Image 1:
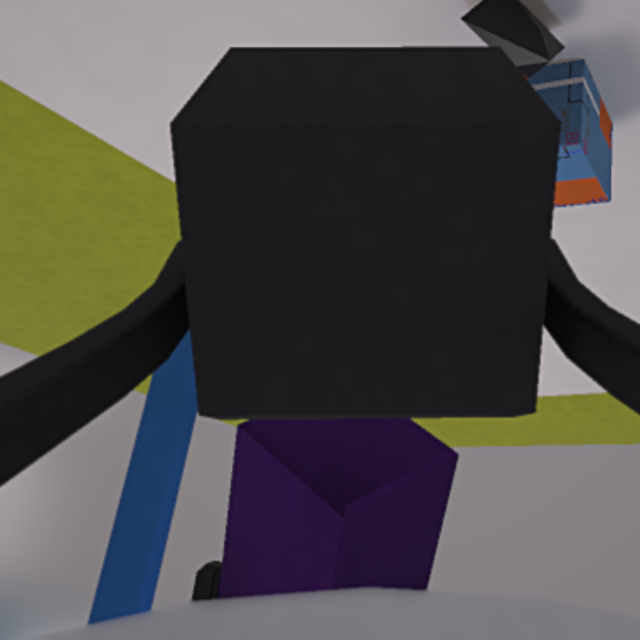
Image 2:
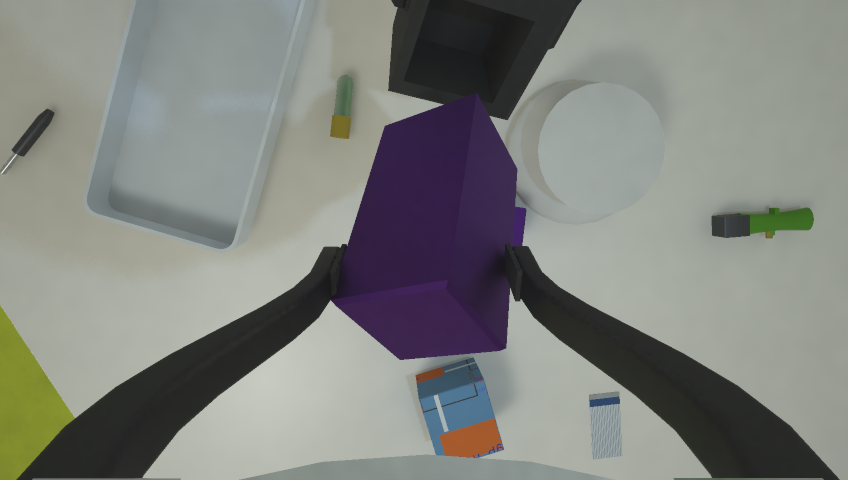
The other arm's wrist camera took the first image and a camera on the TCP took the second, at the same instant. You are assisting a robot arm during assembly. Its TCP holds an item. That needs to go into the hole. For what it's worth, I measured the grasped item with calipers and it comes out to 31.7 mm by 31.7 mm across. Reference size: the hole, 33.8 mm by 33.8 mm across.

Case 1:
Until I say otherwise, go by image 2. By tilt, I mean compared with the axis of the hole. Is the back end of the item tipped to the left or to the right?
left
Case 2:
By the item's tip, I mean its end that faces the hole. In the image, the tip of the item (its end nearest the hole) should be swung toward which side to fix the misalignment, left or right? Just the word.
left
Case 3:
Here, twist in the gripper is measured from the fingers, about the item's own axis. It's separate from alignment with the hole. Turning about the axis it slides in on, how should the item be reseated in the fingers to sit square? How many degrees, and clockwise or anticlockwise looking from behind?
29.0 degrees clockwise
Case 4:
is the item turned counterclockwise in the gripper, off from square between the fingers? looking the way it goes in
yes
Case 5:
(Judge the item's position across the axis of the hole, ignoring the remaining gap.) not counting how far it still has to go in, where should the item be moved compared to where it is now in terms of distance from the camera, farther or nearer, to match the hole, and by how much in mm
nearer, 12.5 mm
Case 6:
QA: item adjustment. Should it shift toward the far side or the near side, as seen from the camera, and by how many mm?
Near side, 12.5 mm
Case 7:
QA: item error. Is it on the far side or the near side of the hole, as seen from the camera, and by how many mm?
Far side, 12.5 mm
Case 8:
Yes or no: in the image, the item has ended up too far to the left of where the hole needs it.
Yes
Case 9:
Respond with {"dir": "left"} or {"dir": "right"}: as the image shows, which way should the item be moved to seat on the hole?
{"dir": "right"}
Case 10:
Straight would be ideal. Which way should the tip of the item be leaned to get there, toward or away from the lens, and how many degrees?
Toward the lens, 3.2°
